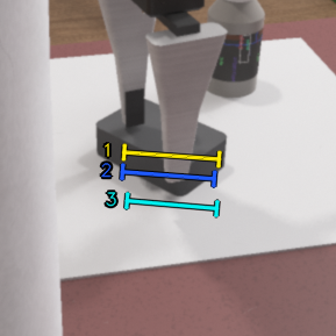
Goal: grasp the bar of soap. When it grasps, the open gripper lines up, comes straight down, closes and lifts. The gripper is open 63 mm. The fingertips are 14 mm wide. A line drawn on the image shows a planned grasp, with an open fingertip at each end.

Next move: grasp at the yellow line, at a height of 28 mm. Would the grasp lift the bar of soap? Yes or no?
No
